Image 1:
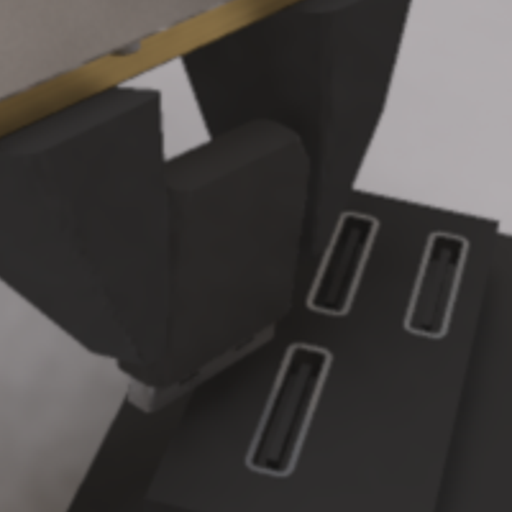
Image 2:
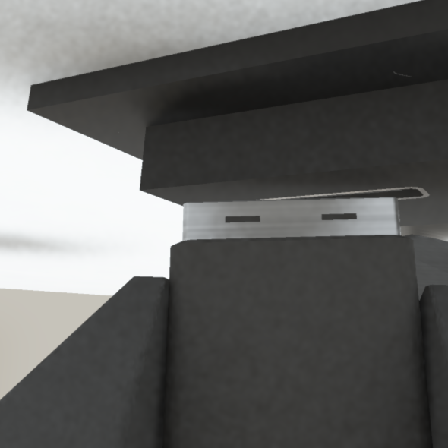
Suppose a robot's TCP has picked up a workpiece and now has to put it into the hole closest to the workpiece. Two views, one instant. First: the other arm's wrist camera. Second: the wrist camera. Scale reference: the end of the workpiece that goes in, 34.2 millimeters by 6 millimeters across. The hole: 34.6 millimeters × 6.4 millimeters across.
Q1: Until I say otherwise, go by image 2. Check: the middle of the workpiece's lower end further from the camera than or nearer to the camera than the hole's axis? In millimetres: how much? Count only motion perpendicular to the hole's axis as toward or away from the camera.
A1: Nearer, 15.2 mm

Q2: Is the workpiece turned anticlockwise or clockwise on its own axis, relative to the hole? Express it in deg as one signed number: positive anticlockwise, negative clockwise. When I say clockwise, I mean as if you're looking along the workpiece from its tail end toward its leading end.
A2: -25

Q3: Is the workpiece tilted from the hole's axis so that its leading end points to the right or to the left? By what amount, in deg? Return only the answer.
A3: Left, 3 deg

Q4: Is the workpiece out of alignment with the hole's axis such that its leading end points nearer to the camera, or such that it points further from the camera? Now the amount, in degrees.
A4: Further, 1 deg
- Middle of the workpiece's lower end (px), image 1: x=203, y=367
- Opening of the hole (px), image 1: x=290, y=406
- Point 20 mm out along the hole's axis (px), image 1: x=302, y=319
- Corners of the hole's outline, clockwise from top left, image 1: x=295, y=346, x=327, y=353, x=285, y=474, x=249, y=465
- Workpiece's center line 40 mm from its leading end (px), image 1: x=223, y=170
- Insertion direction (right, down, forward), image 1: [-0.13, 0.76, 0.63]
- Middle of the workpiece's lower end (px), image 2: x=290, y=203
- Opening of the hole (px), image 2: x=329, y=199
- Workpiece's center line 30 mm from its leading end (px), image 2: x=296, y=402
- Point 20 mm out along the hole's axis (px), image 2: x=328, y=308
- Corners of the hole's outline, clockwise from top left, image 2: x=241, y=202, x=416, y=187, x=425, y=196, x=256, y=208
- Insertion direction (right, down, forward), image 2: [0.03, -0.95, 0.30]
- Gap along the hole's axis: 4.5 mm
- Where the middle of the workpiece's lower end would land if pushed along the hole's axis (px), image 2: x=291, y=176
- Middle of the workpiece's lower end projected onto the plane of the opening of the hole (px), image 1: x=201, y=386
